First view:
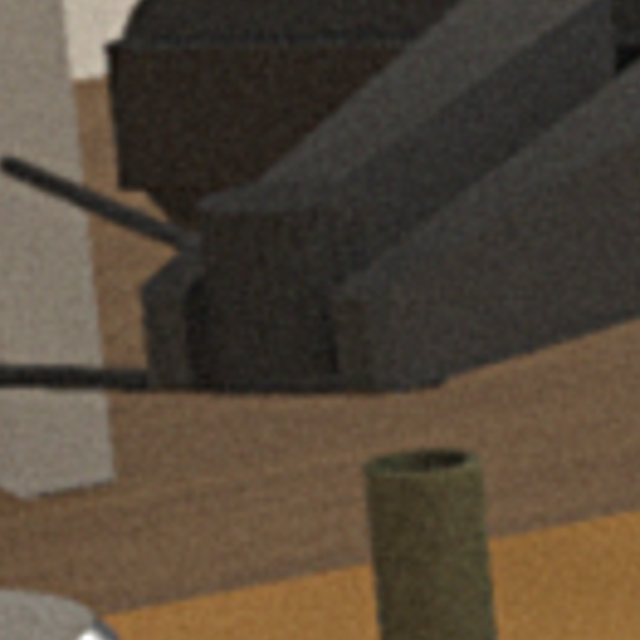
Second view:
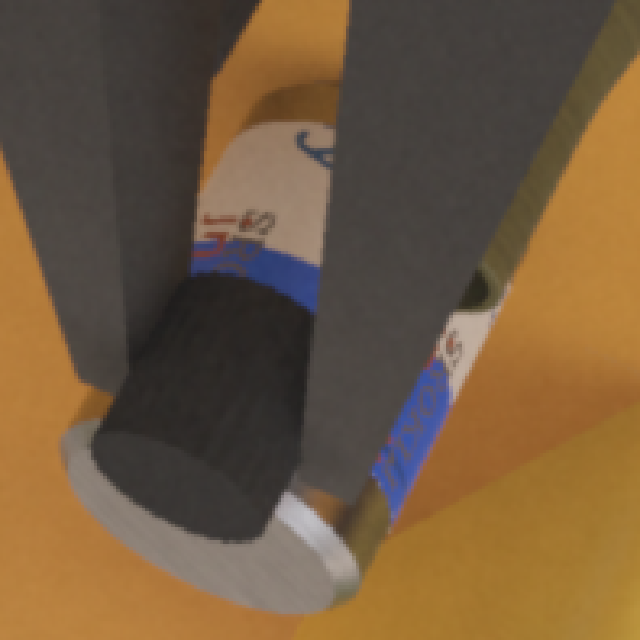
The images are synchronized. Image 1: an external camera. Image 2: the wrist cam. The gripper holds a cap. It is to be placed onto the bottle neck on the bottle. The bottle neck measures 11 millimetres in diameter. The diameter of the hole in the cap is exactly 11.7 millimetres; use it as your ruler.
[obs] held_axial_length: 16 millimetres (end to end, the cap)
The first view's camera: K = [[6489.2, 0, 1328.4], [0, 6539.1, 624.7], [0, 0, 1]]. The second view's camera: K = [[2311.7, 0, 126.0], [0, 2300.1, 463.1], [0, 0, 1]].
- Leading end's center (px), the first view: (296, 362)
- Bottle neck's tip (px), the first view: (421, 461)
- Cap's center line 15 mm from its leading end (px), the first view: (280, 201)
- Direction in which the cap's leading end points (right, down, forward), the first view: [0.06, 0.97, 0.26]
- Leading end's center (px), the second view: (262, 330)
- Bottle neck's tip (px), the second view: (436, 273)
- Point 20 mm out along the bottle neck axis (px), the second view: (331, 478)
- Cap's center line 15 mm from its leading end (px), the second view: (178, 483)
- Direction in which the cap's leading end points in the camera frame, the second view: [0.45, -0.81, 0.37]
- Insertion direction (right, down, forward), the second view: [0.45, -0.81, 0.37]
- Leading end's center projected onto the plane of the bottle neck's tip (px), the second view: (314, 235)
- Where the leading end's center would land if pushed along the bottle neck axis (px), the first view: (306, 466)
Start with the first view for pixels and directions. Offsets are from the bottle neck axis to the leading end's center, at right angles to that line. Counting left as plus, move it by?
-10 mm
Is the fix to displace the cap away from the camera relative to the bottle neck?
No
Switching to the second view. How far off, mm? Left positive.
10 mm
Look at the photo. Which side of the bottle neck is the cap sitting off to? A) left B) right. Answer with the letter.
A
